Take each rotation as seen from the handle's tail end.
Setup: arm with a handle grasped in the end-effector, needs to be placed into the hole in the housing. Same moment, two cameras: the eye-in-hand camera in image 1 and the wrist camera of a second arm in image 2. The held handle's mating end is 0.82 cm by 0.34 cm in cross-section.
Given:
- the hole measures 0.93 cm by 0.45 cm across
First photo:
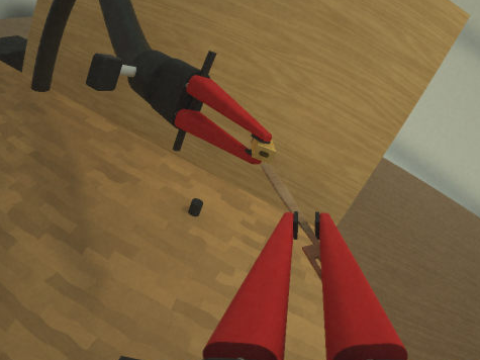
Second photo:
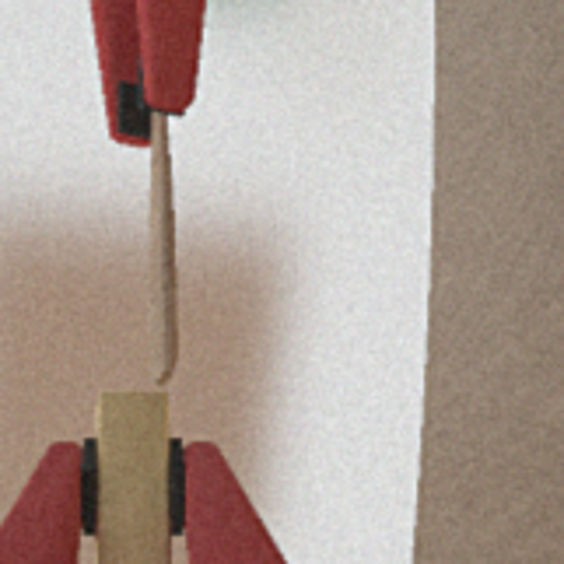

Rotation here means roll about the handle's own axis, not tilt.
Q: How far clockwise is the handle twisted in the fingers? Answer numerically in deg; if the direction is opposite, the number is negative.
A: 2.4

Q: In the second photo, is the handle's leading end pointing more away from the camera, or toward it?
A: Toward
